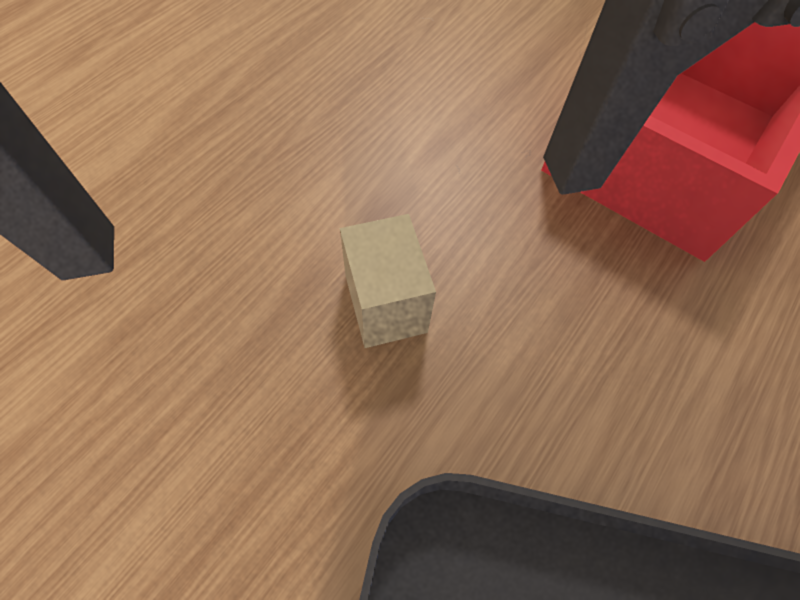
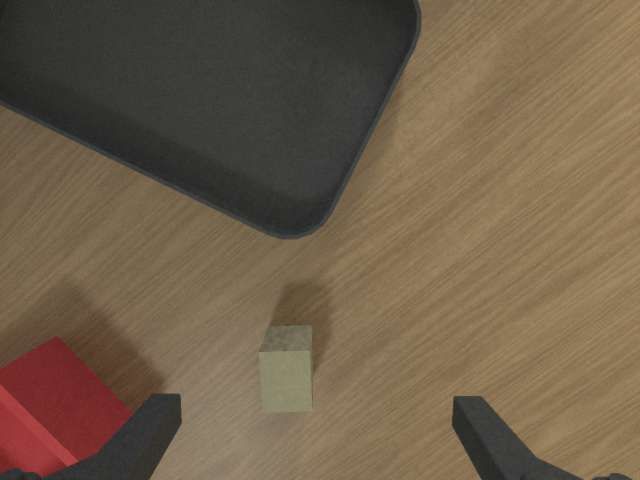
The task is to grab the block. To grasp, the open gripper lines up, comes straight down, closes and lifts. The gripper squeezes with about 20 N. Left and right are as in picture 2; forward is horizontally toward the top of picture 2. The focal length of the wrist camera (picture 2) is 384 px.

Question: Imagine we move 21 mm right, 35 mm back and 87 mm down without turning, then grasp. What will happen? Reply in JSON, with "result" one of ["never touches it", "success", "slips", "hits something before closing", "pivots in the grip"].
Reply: {"result": "hits something before closing"}
